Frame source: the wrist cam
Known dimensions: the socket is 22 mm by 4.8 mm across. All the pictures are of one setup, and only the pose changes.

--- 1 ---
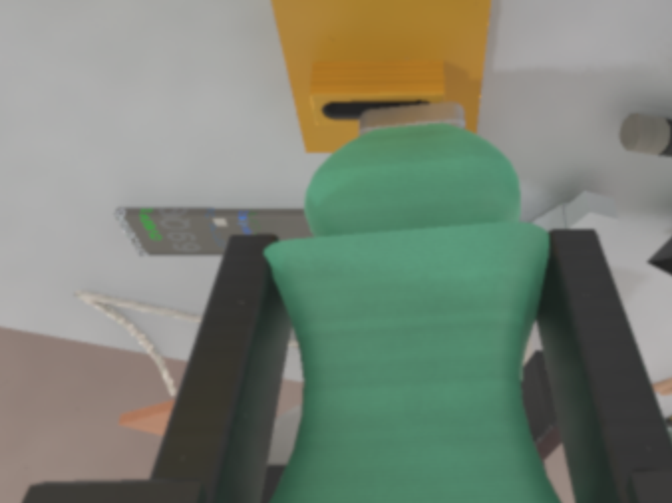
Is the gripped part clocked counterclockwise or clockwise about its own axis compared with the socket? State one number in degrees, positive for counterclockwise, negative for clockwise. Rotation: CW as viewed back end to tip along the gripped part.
8

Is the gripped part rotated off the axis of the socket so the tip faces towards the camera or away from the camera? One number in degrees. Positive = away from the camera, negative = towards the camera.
-4

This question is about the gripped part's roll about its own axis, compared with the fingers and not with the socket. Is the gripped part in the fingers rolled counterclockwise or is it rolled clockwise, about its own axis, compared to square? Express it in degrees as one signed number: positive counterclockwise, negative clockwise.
8

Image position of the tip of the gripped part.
(411, 111)

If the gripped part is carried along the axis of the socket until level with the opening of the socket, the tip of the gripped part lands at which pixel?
(411, 110)

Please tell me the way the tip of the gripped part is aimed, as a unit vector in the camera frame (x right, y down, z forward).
[-0.03, -0.85, 0.52]

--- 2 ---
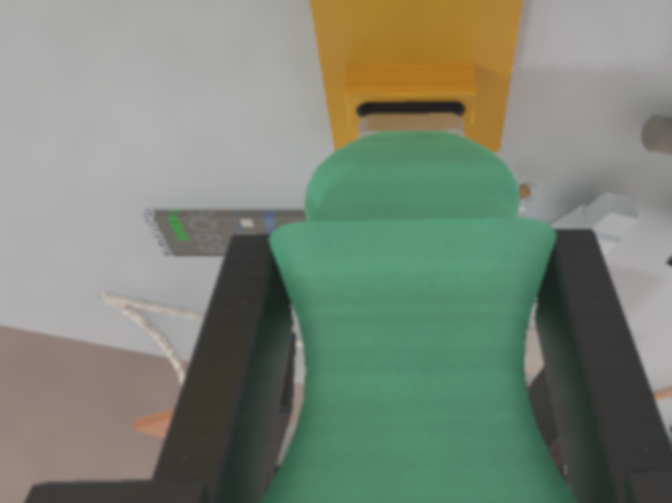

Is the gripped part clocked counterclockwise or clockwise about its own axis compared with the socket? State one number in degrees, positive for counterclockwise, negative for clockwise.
0

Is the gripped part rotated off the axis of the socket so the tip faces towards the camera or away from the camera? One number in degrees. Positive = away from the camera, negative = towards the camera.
0

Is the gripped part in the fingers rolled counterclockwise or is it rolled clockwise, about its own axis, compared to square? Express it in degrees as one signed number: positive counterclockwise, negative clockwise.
0

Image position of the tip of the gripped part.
(411, 120)

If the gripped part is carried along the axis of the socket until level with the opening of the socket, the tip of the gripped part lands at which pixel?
(410, 110)

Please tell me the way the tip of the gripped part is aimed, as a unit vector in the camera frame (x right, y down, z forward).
[-0.02, -0.80, 0.59]

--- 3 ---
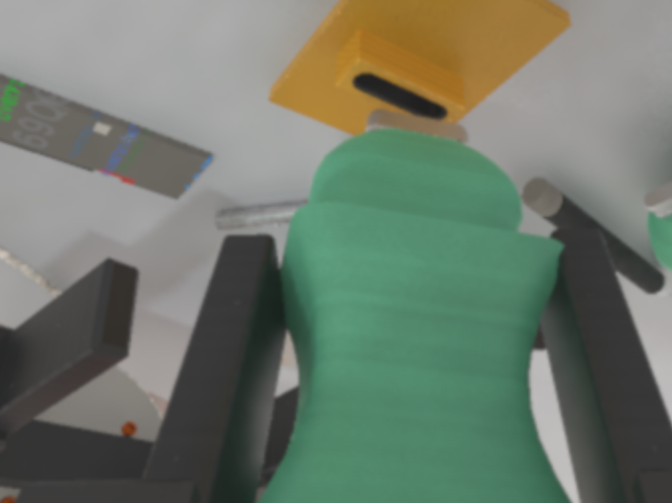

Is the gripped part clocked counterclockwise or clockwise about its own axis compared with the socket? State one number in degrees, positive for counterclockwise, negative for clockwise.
20

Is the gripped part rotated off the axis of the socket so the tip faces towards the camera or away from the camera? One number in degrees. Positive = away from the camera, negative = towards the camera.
2

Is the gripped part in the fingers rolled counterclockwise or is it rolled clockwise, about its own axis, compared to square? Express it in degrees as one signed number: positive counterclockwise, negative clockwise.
-15

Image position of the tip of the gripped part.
(418, 123)

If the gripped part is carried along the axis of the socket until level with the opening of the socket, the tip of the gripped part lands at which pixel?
(417, 102)

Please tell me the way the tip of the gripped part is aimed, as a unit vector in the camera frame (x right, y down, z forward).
[0.03, -0.79, 0.61]

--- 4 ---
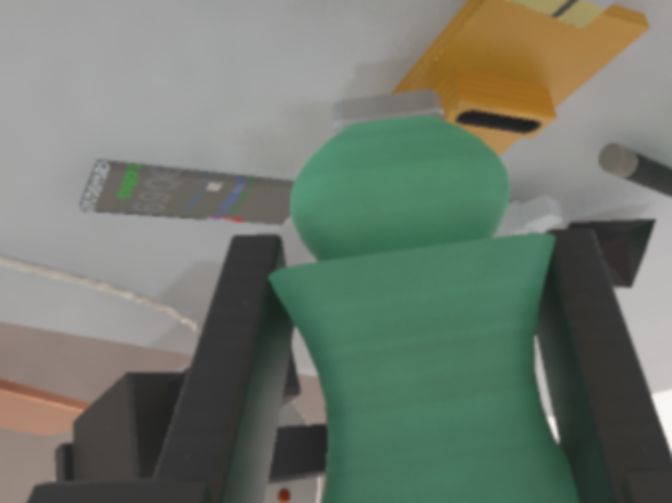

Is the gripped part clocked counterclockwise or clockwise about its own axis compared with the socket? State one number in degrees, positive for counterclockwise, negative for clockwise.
29

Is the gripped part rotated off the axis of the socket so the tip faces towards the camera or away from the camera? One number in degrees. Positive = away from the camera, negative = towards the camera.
-5

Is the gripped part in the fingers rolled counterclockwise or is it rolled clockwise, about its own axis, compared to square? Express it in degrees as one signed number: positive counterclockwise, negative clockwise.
-1

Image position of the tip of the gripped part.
(386, 99)

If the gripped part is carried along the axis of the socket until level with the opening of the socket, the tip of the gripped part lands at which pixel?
(384, 90)

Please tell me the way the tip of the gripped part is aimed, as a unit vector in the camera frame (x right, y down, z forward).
[-0.15, -0.91, 0.39]

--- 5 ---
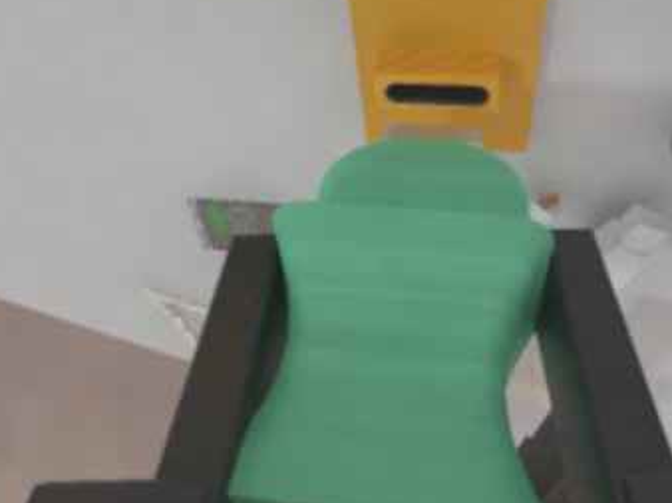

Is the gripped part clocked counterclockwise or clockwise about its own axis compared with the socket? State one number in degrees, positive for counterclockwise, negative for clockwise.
0

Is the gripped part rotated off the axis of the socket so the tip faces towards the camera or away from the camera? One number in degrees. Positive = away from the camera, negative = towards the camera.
0

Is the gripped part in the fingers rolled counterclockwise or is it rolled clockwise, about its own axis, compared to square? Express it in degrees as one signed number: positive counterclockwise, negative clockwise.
2

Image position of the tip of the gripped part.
(434, 132)

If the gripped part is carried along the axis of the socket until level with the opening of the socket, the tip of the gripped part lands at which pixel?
(437, 102)

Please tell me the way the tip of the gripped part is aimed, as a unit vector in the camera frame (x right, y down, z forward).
[0.11, -0.74, 0.67]
